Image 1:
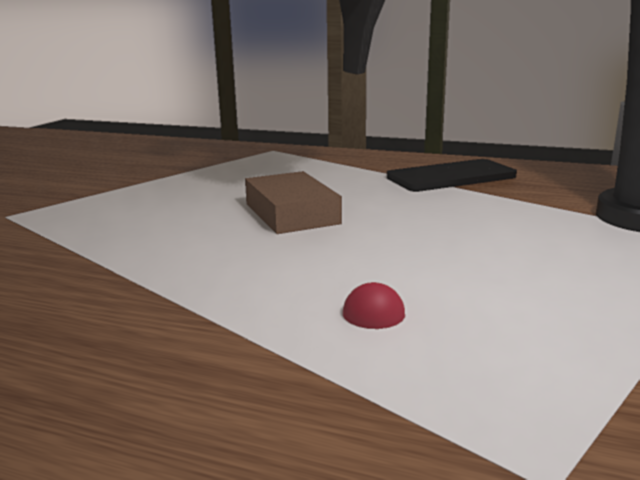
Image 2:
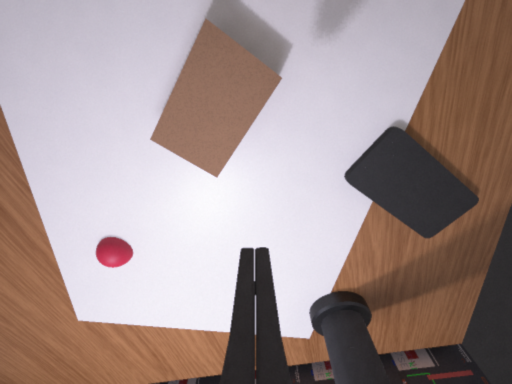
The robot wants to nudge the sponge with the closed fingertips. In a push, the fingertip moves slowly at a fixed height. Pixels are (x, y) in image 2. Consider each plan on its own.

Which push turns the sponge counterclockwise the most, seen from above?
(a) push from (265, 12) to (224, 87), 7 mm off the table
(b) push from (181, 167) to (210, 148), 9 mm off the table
(b)

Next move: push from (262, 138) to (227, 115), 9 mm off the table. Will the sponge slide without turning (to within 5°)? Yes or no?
Yes

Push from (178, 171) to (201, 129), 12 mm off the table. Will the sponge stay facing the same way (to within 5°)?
Yes
